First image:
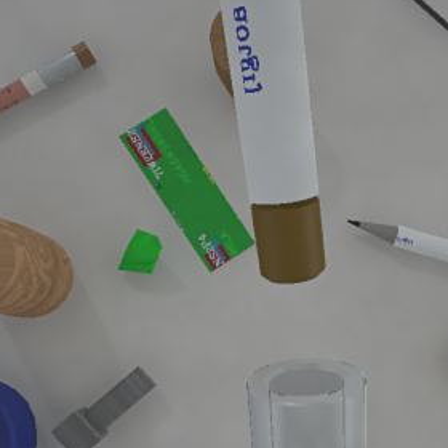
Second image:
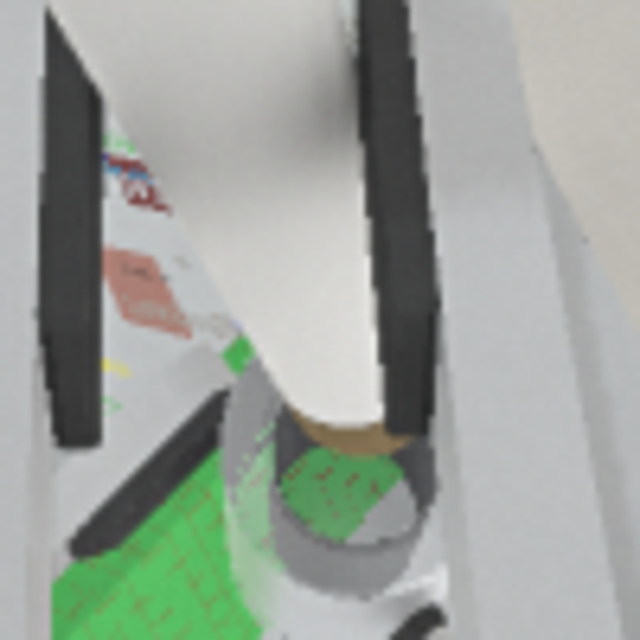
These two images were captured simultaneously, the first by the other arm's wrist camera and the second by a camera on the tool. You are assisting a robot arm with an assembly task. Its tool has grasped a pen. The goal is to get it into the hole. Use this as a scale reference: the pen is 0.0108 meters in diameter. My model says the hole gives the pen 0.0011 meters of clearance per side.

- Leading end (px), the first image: (293, 274)
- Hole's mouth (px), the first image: (306, 378)
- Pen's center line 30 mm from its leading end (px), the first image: (269, 73)
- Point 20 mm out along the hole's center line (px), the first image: (301, 263)
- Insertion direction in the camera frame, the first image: [0.03, 0.94, 0.34]
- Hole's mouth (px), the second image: (358, 448)
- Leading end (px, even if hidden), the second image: (364, 376)
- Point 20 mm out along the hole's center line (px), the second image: (368, 396)
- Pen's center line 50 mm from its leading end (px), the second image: (281, 186)
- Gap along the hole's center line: 18.0 mm
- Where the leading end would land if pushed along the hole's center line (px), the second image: (355, 424)
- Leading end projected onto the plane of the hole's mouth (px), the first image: (298, 376)
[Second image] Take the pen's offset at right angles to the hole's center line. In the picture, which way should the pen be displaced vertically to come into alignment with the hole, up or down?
Down
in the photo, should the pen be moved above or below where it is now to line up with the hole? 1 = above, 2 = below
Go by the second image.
2
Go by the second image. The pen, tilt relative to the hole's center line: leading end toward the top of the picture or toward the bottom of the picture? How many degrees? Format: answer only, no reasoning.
0°
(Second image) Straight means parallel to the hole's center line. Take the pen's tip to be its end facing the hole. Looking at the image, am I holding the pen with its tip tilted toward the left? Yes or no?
No
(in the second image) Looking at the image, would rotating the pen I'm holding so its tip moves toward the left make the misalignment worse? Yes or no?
No
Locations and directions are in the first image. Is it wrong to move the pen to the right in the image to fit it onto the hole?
No
